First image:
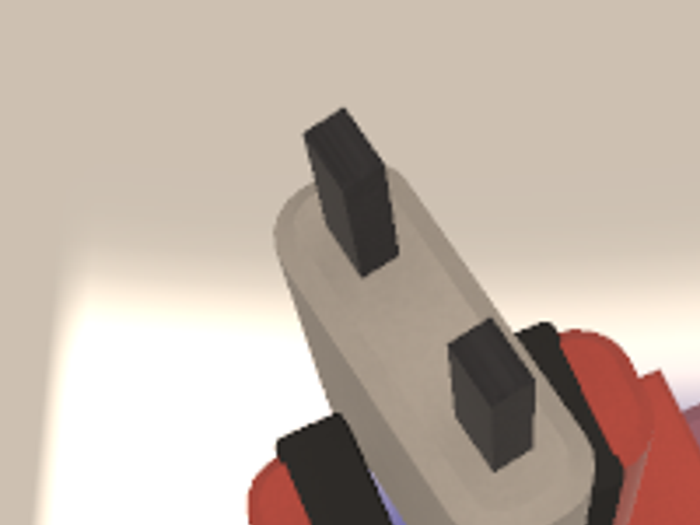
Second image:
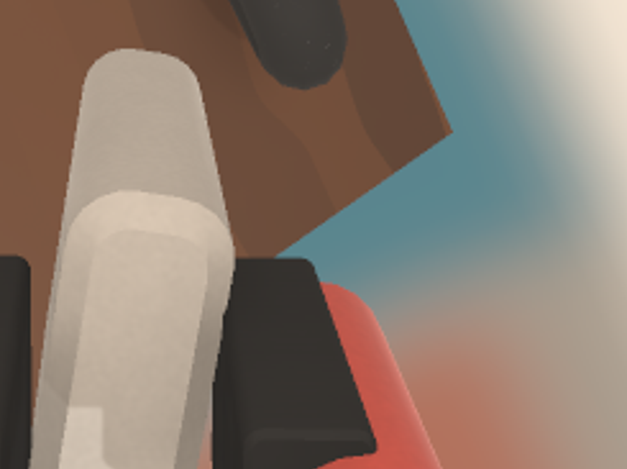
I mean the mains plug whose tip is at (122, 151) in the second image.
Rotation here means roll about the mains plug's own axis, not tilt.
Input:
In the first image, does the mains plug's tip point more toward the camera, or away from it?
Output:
toward

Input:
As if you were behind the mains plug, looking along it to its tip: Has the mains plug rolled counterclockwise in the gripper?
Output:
no

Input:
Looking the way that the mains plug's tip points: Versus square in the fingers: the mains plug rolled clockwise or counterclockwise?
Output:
clockwise
